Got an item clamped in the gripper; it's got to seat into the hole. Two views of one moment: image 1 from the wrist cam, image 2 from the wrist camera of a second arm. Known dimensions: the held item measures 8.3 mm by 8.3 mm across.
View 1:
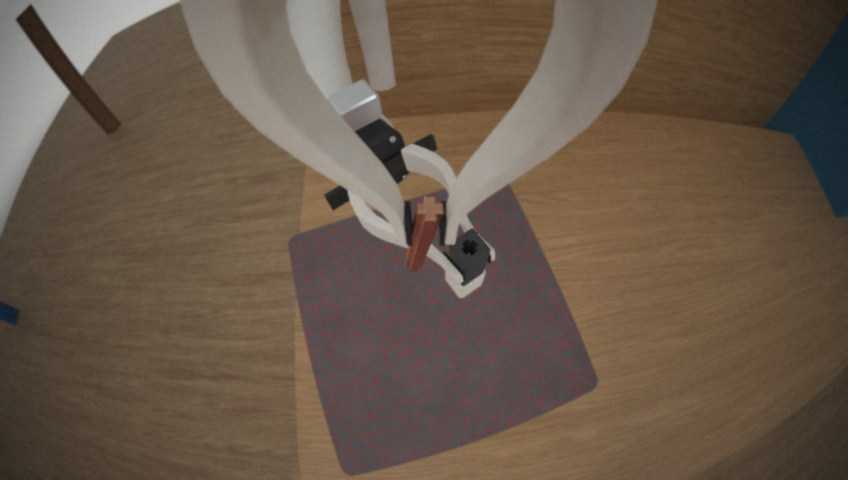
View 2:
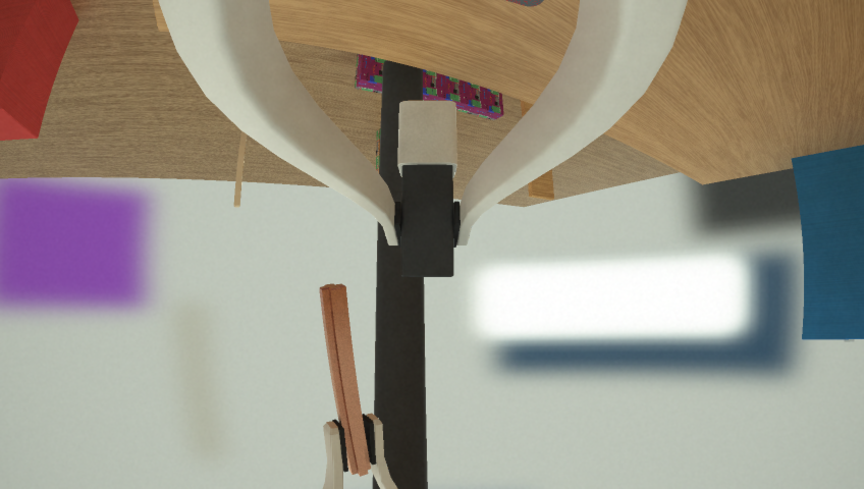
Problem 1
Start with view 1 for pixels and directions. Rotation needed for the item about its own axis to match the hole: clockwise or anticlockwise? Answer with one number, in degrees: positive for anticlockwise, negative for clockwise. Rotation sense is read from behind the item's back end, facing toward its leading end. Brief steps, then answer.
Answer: Across its leading end, its midline runs from [406, 264] to [420, 263]
Matched to the hole, that would run from [407, 267] to [419, 260]
So it's rolled about 32° clockwise
Final answer: 32

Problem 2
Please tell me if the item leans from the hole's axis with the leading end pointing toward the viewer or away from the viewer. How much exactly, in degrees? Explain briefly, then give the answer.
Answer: Leading end at [413, 263]
50 mm back along its center line: [422, 234]
If it were straight, that would be at [403, 219]
The difference has a component of 14.5 px toward the viewer
At about 2.3 px/mm, that's 14.5 / 2.3 = 6.3 mm
Its back end leans asin(6.3 / 50) = 7° that way, so its leading end points away from the viewer
Final answer: away, 7°

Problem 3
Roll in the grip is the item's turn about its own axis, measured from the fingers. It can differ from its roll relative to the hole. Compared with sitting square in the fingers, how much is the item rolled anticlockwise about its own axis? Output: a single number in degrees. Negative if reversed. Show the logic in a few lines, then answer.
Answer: Across its leading end, its midline runs from [406, 264] to [420, 263]
Square in the fingers, that would run from [406, 263] to [420, 264]
So it's rolled about 2° anticlockwise
Final answer: 2

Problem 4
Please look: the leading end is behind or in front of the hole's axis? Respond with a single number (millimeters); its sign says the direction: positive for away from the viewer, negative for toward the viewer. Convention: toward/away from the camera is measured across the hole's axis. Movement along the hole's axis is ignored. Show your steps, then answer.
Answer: View 1: leading end at [413, 263], hole at [469, 246]
View 2: leading end at [332, 285], hole at [427, 276]
Let g be the gap along the axis, d the offset away from view 1's camera, and s the offset to the right in view 1
s ≈ -30.1 mm
In view 1 it looks -14.1 mm out along the axis: 0.4 g + 0.9 d + 0.18 s = -14.1
In view 2 it looks 3.3 mm out along the axis: 1.0 g + 0.01 d - 0.01 s = 3.3
Solving: g = 3.1 mm, d = -11.0 mm
Final answer: -11.0

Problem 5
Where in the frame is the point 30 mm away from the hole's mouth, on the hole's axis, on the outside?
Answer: [474, 221]

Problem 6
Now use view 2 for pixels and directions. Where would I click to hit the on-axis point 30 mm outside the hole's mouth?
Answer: [427, 362]

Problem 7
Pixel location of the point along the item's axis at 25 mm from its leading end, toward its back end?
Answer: [340, 356]

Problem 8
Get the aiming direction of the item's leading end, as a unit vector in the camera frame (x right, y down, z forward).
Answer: [-0.05, -0.99, -0.11]

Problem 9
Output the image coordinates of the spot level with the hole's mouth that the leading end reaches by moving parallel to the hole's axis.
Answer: [332, 276]

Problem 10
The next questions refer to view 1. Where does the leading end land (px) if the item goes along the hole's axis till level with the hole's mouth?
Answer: [413, 266]

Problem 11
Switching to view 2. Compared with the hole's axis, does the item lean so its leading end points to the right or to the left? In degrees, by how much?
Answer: left, 4°

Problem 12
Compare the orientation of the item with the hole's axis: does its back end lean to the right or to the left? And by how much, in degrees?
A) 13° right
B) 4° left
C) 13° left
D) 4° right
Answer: D
